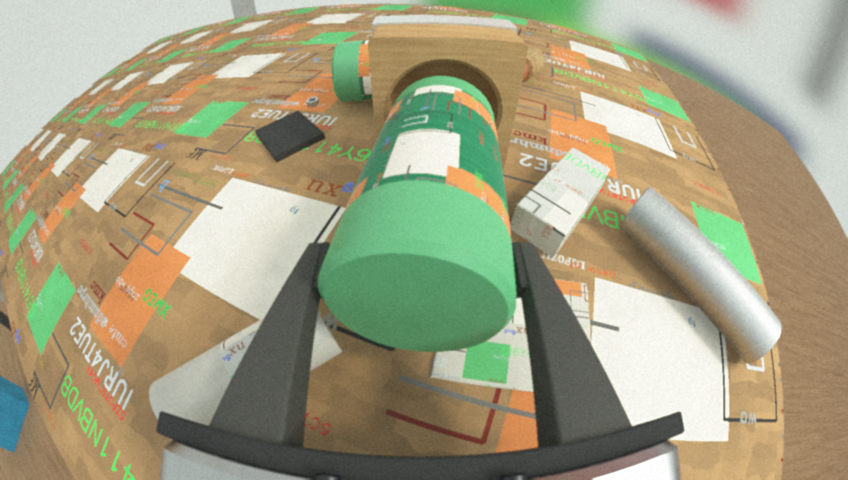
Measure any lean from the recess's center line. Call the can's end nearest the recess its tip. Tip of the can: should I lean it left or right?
Left.
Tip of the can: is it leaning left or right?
Right.
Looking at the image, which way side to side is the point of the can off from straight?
Right
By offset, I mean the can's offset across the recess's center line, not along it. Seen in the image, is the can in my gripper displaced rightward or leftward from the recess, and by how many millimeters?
Leftward, 1.0 mm
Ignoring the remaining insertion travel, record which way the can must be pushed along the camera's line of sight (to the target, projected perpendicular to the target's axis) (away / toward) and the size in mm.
Away, 1.0 mm
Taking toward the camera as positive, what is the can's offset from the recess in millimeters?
1.0 mm
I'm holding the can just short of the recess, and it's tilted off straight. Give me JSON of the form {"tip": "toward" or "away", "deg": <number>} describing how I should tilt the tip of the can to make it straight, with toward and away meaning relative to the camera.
{"tip": "toward", "deg": 6}
